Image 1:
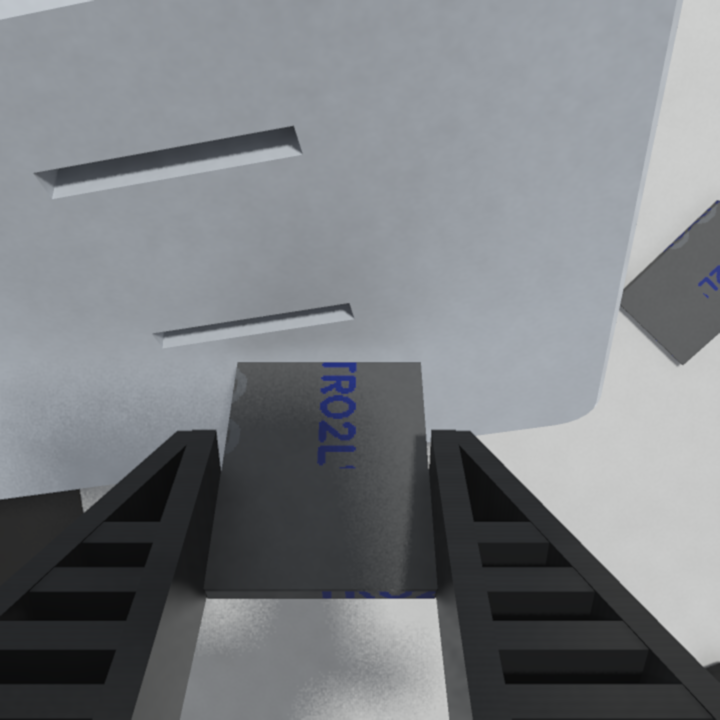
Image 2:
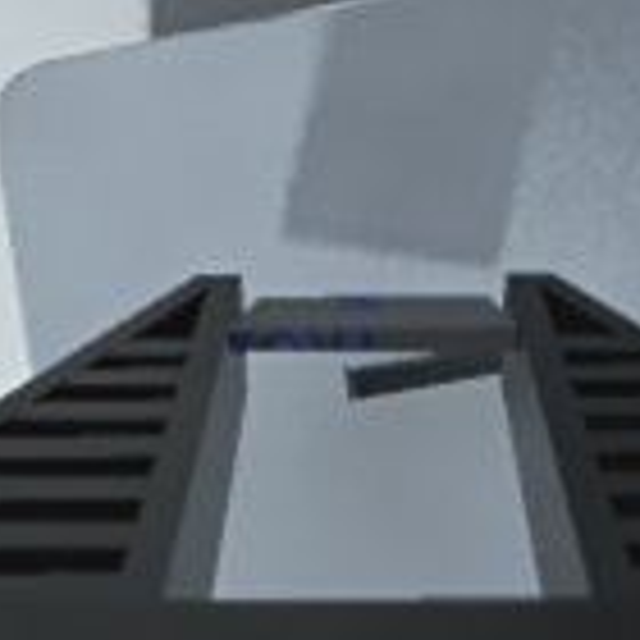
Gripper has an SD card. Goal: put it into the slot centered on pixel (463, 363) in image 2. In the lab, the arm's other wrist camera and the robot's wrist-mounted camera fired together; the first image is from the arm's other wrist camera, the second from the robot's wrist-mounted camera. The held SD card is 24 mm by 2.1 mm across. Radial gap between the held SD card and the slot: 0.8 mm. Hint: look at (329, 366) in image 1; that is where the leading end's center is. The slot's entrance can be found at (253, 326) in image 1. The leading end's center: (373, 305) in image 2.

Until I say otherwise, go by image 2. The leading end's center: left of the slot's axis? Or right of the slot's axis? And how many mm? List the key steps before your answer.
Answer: Leading end at (373, 305), slot at (463, 363)
Gap along the axis ≈ 2.9 mm
Pushed straight in, it lands at (375, 308)
Its miss has a component of 87.7 px left
Scale that way ≈ 9.35 px/mm
Offset = 87.7 / 9.35 = 9.4 mm
So: 9.4 mm left
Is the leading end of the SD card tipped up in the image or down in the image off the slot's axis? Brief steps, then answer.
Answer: Leading end at (373, 305)
30 mm back along its center line: (374, 336)
If it were straight, that would be at (349, 268)
The difference has a component of 67.7 px down in the image
At about 11.81 px/mm, that's 67.7 / 11.81 = 5.7 mm
Its rear end leans asin(5.7 / 30) = 11° that way, so its leading end points up in the image
So: up
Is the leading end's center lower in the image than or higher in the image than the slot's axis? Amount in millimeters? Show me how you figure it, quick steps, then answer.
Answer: Leading end at (373, 305), slot at (463, 363)
Gap along the axis ≈ 2.9 mm
Pushed straight in, it lands at (375, 308)
Its miss has a component of 56.0 px up in the image
Scale that way ≈ 9.32 px/mm
Offset = 56.0 / 9.32 = 6.0 mm
So: 6.0 mm higher
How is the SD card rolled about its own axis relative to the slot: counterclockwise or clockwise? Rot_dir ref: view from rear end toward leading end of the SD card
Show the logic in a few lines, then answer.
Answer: Across its leading end, its midline runs from (259, 306) to (487, 304)
Matched to the slot, that would run from (262, 326) to (486, 284)
So it's rolled about 10° clockwise
So: clockwise
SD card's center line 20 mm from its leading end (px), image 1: (324, 496)
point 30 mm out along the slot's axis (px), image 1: (251, 559)
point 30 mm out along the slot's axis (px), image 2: (462, 341)
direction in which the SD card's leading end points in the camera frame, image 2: [0.00, -0.10, 1.00]
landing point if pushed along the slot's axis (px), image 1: (328, 348)
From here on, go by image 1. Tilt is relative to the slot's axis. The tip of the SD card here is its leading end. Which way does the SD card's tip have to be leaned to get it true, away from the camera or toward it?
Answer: Toward
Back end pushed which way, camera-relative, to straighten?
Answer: Away from the camera.
